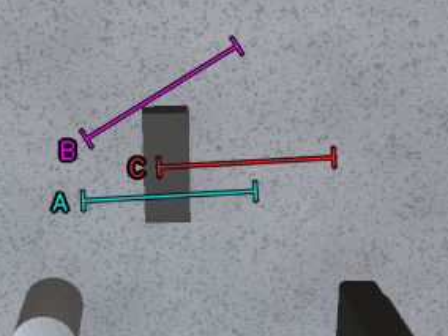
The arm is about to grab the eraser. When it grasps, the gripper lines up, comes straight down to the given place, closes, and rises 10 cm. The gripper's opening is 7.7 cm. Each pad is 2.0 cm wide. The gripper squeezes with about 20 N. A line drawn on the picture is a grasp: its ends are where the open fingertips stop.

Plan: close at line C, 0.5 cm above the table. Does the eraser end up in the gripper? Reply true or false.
false
